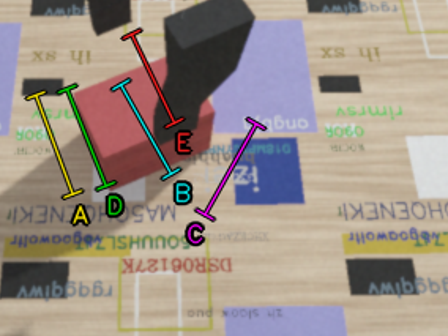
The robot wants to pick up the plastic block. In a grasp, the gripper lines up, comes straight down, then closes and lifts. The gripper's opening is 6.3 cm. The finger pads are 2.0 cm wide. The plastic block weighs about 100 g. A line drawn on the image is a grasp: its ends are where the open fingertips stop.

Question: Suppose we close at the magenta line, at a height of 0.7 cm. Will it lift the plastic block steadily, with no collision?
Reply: No.
